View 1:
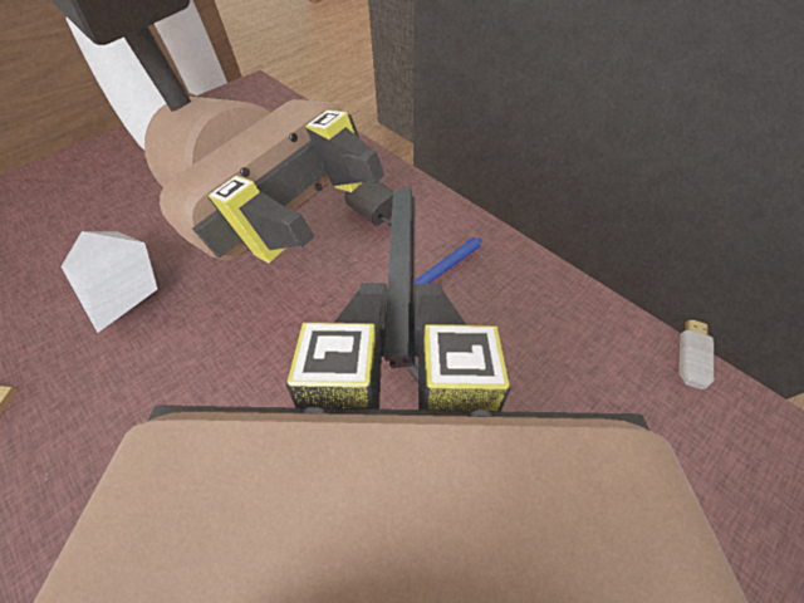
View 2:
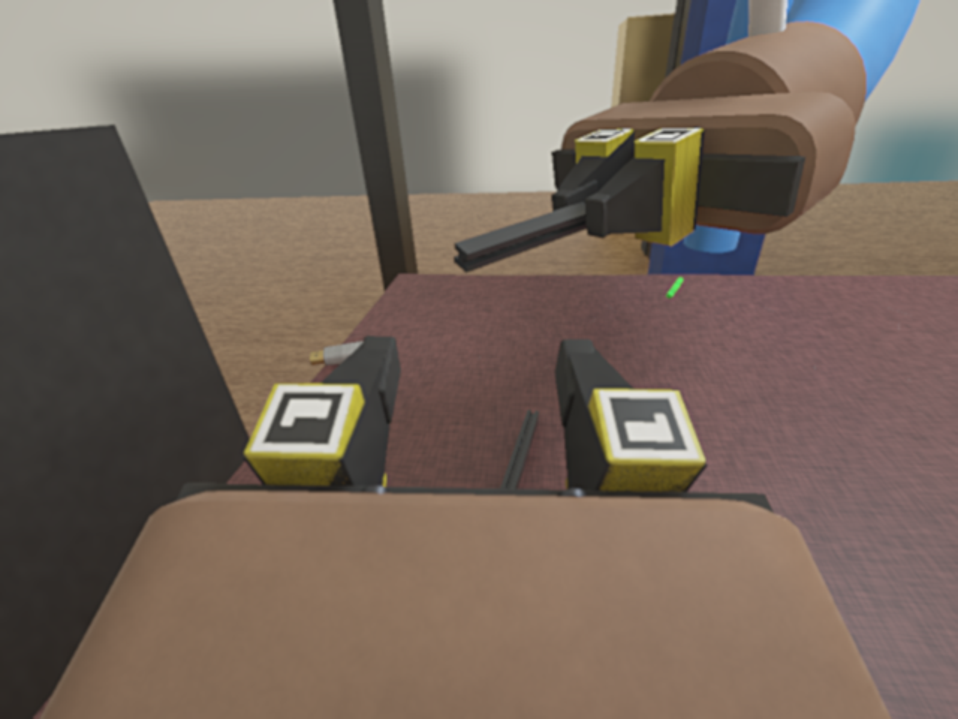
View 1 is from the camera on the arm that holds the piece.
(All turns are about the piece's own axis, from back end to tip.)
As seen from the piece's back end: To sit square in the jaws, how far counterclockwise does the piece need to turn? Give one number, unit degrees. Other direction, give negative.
-18

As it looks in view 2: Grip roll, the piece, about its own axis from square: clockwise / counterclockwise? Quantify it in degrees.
clockwise, 18 deg

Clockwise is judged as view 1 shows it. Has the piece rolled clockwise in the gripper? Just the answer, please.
no

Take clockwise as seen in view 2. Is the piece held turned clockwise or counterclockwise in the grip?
clockwise
